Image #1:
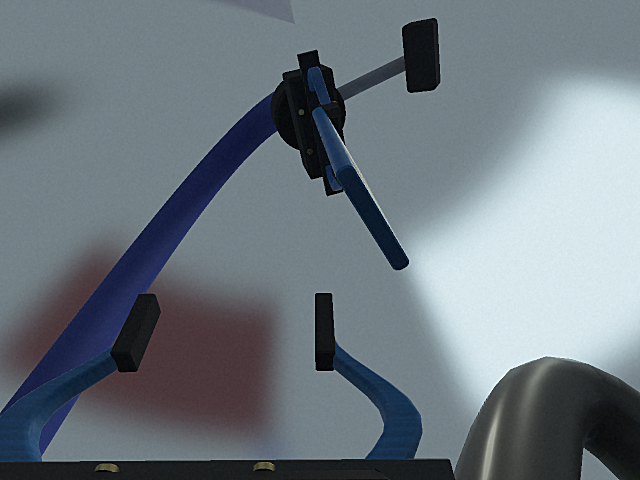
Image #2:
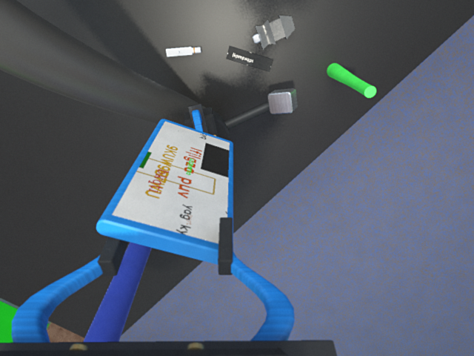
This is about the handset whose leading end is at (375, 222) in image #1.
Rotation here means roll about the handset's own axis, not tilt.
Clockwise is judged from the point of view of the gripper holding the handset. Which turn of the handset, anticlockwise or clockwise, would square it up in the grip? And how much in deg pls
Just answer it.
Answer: Anticlockwise, 20°
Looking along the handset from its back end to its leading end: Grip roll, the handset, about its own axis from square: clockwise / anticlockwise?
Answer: Clockwise
